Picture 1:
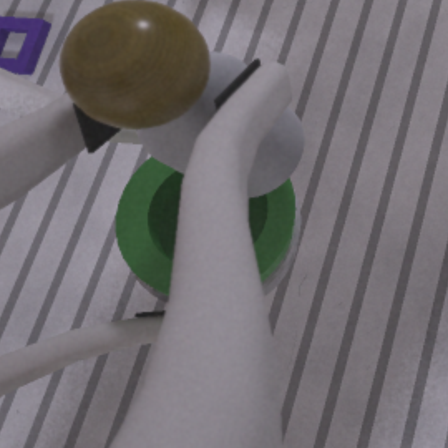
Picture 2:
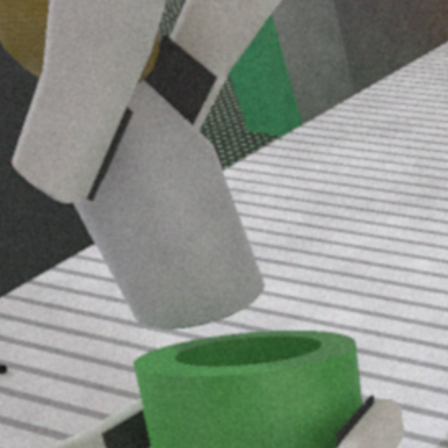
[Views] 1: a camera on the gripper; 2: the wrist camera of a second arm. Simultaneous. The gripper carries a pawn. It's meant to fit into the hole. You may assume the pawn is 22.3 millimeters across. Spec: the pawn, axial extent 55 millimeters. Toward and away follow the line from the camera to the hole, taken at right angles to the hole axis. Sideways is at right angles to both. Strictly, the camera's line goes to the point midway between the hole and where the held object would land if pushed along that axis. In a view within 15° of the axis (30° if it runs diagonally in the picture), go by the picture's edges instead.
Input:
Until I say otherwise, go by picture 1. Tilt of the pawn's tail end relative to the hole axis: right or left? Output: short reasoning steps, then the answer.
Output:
Leading end at x=253, y=147
50 mm back along its center line: x=120, y=50
If it were straight, that would be at x=241, y=59
The difference has a component of 124.9 px left
At about 7.45 px/mm, that's 124.9 / 7.45 = 16.8 mm
Its tail end leans asin(16.8 / 50) = 20° that way, so its leading end points right
Final answer: left
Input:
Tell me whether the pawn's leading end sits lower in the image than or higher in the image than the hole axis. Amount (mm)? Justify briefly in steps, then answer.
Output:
Leading end at x=253, y=147, hole at x=209, y=212
Gap along the axis ≈ 7.6 mm
Pushed straight in, it lands at x=254, y=156
Its miss has a component of 59.1 px up in the image
Scale that way ≈ 4.54 px/mm
Offset = 59.1 / 4.54 = 13.0 mm
Final answer: 13.0 mm higher
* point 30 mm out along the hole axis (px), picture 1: x=193, y=181
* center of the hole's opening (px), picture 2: x=251, y=349
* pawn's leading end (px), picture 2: x=202, y=299
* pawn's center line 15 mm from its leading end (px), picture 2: x=167, y=221
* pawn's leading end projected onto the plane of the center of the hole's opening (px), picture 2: x=209, y=339
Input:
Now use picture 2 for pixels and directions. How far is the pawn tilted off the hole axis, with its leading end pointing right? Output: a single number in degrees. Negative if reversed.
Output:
11
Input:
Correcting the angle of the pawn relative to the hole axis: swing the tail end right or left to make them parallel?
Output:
right
